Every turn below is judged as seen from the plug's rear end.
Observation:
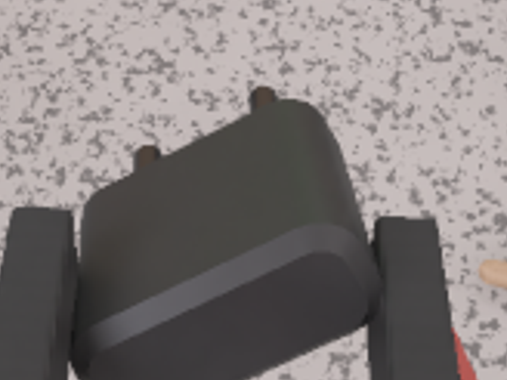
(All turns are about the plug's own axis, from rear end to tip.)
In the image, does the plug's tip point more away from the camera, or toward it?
Away
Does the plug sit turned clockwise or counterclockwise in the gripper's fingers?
Counterclockwise
